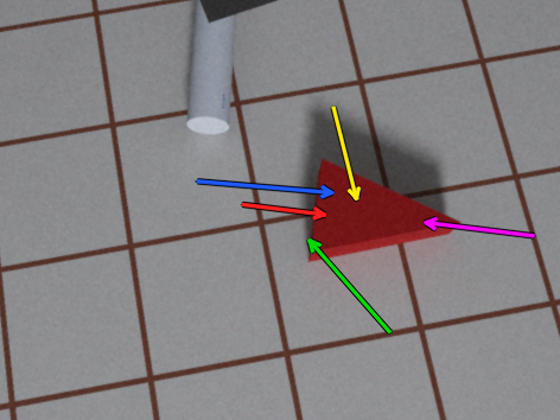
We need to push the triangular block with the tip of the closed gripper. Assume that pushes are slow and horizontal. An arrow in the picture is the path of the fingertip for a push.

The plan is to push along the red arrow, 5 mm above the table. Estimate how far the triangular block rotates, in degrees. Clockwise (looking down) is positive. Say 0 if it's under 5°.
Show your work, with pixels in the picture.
The push goes from (243, 204) to (324, 214).
In the picture, it goes mostly right.
The center of mass is at (361, 216).
The push's line passes through the center of mass.
Pushing right, through the center of mass, slides it with almost no turn.
Answer: 0
